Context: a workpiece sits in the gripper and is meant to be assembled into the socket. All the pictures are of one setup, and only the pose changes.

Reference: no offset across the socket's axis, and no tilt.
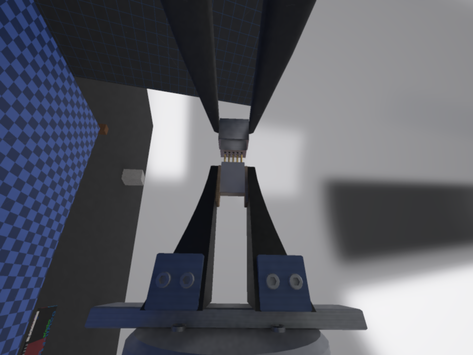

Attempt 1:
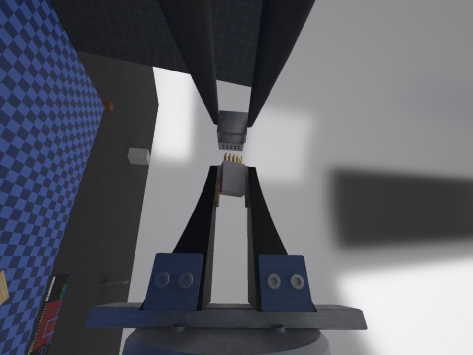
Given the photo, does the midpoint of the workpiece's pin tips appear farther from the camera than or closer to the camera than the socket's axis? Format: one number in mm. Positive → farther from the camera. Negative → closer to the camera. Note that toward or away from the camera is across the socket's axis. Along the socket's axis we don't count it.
-1.6

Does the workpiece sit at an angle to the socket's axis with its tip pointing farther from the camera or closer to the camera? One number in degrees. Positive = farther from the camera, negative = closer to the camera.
5.7

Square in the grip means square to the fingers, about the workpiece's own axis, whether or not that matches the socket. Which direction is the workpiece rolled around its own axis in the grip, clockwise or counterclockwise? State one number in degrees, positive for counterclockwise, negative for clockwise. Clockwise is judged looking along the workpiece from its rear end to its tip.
-19.1

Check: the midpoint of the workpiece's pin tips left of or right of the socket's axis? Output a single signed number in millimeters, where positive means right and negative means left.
2.0

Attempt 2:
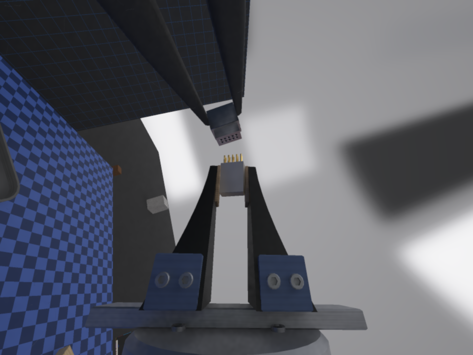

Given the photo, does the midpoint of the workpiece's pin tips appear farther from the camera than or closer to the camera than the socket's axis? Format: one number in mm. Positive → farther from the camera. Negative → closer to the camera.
1.4

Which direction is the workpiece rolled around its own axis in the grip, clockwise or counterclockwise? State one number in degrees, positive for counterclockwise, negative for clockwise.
13.7

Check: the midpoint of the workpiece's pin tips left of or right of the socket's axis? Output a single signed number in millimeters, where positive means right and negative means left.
-0.6

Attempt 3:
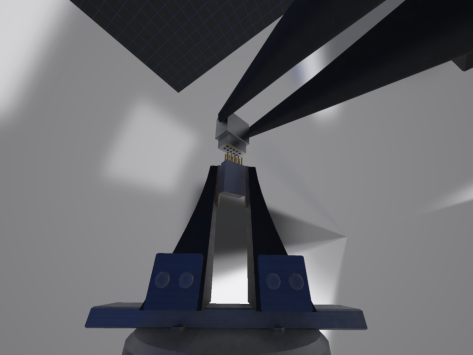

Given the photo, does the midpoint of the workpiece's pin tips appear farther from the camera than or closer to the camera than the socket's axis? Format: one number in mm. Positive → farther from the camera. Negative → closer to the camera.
2.1

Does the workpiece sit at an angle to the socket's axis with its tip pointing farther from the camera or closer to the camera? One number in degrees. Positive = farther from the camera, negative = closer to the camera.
-2.4

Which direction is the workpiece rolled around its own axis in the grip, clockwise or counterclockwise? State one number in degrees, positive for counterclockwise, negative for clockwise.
-30.9

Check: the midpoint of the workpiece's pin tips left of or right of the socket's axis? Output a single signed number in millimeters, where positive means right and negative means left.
1.1

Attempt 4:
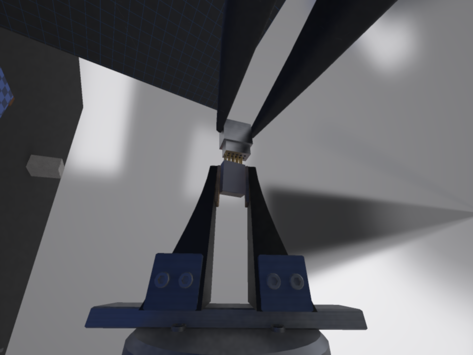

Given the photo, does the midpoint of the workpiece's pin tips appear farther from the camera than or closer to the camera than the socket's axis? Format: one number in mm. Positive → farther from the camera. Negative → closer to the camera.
-0.8

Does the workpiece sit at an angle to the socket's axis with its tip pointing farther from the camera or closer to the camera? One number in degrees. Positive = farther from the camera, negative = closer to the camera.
-0.7

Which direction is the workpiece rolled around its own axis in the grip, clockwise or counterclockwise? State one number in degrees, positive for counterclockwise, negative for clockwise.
-22.2

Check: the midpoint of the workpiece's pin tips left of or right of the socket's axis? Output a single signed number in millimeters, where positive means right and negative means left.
-2.0

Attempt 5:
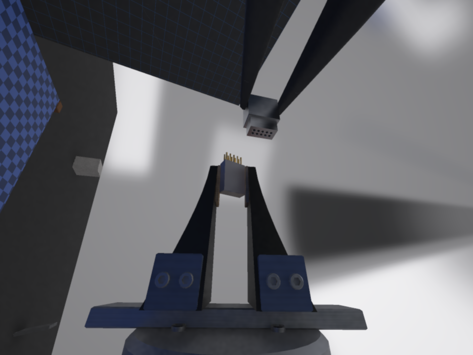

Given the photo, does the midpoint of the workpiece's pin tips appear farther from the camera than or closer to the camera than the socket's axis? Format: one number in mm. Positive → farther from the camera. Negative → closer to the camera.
11.2

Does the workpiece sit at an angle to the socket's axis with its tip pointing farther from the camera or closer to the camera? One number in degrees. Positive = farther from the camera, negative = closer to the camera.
0.4

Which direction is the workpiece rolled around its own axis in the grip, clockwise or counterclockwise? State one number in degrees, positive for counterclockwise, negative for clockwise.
-30.4

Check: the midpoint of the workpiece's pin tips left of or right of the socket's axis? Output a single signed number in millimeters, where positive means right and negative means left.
-17.6

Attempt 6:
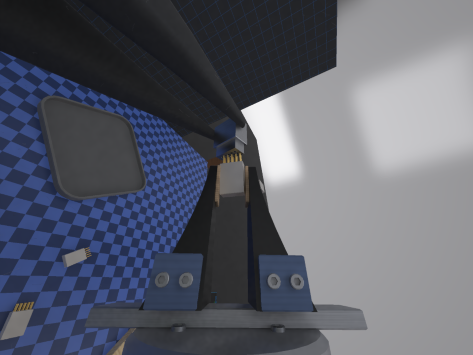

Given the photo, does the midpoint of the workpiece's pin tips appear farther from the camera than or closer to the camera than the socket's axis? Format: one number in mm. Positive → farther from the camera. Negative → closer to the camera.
-1.2

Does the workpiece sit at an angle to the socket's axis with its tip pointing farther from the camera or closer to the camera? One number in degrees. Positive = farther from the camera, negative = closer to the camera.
-1.7

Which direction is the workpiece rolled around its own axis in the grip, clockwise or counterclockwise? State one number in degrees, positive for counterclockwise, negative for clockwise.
14.1

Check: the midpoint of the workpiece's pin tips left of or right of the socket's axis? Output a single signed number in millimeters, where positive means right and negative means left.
1.4

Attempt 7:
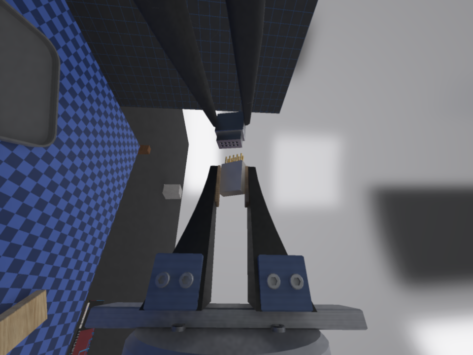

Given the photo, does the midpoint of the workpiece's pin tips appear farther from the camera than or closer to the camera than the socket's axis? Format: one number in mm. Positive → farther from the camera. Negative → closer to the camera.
-1.3

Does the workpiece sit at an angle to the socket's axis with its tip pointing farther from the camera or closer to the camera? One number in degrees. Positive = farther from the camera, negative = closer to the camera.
0.0

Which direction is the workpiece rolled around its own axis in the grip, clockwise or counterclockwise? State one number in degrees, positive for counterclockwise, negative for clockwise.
26.0

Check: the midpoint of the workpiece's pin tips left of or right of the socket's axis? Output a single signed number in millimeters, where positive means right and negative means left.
4.0
